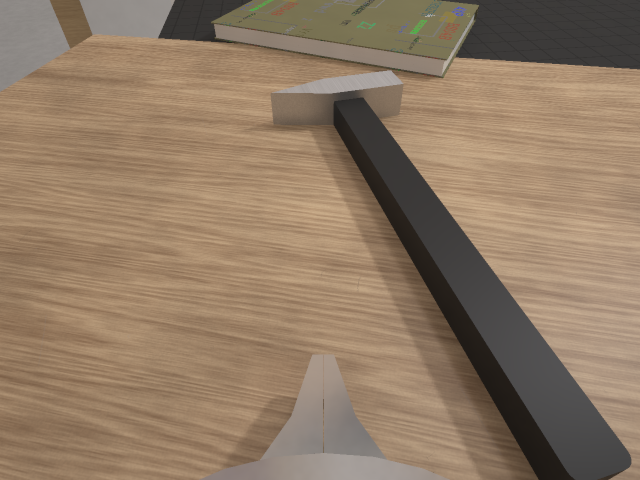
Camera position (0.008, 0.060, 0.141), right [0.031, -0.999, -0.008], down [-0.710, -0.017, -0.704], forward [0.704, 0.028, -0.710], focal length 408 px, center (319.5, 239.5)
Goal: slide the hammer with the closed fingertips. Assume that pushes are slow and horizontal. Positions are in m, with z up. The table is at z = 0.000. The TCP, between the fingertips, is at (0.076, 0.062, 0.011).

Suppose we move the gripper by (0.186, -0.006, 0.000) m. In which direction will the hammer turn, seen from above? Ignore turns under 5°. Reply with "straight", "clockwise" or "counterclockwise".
straight
